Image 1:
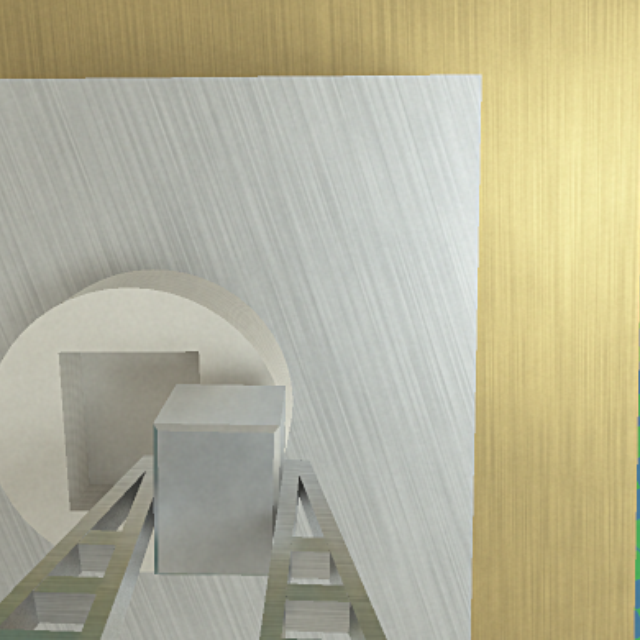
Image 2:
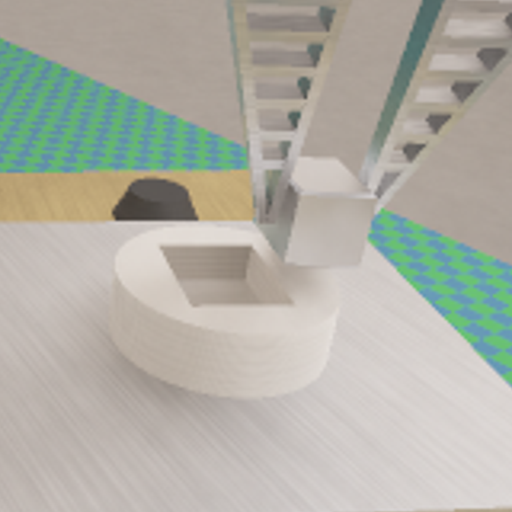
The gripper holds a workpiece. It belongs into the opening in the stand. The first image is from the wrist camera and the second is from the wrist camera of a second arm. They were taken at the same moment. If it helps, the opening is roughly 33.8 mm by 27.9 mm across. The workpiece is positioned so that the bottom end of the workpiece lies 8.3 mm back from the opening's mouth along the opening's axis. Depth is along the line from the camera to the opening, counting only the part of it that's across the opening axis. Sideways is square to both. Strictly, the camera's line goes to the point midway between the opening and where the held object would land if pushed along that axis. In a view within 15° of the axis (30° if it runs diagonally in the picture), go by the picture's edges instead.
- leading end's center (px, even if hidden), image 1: (231, 449)
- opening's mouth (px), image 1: (133, 432)
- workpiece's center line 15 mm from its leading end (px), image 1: (220, 485)
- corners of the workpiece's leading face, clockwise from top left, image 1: (182, 387), (281, 388), (278, 510), (182, 509)
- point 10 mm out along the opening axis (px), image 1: (118, 454)
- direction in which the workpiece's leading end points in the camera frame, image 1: [-0.03, -0.14, 0.99]
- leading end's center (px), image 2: (303, 246)
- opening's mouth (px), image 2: (223, 273)
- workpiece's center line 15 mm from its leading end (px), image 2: (315, 195)
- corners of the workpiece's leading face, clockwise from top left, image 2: (256, 225), (319, 228), (353, 268), (285, 265)
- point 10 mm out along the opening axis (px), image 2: (229, 241)
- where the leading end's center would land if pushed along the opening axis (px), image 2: (297, 273)
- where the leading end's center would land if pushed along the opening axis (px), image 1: (237, 432)
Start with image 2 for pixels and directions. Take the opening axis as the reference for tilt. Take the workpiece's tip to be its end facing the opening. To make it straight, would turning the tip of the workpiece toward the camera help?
No
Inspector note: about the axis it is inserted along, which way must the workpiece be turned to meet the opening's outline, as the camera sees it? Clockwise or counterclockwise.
counterclockwise
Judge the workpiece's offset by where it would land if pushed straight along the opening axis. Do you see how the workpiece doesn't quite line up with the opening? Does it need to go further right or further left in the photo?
It needs to go further left.
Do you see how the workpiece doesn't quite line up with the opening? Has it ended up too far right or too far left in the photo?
It's ended up too far right.
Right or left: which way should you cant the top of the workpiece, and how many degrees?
Left, 2 degrees
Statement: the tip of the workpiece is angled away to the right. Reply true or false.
false
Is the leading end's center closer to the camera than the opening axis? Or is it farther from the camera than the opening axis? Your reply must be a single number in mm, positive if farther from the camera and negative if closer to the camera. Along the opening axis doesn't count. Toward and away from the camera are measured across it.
8.8
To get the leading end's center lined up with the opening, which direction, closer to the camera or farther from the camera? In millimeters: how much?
8.8 mm closer
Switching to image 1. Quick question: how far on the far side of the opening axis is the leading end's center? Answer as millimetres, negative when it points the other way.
-10.2
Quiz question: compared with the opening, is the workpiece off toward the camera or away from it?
Toward it
